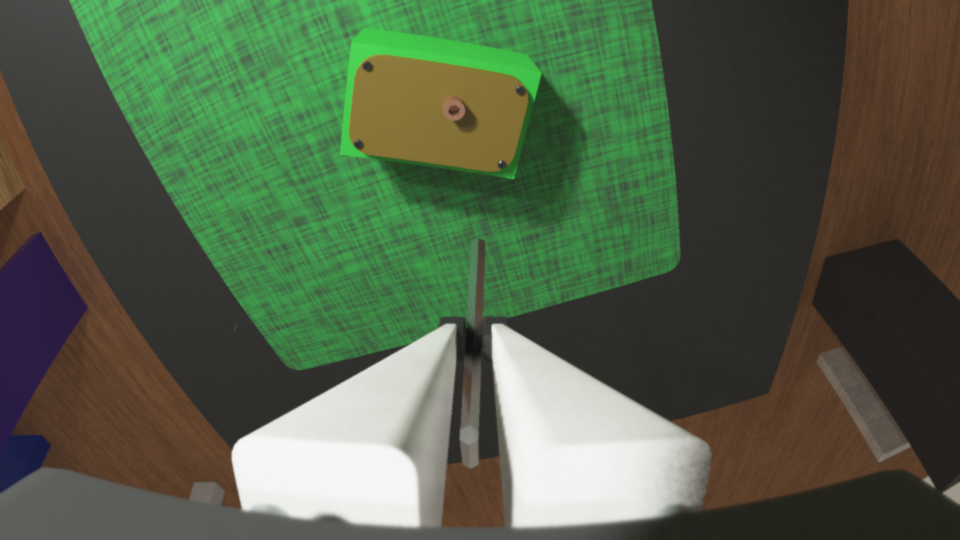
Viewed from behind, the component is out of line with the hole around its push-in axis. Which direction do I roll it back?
Clockwise

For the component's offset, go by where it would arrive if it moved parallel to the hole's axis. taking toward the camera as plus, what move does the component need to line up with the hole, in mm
+19 mm

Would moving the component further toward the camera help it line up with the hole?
Yes

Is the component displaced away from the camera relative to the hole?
Yes

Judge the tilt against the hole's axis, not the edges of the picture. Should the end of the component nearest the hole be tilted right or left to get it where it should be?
left

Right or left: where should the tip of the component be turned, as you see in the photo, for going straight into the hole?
left

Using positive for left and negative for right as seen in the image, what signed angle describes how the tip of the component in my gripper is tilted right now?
-8°

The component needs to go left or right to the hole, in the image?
Left

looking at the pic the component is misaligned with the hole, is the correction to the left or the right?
to the left

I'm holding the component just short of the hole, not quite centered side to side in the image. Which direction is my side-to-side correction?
Leftward.

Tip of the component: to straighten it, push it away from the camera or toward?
Away

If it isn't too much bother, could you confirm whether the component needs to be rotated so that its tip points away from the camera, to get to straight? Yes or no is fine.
Yes
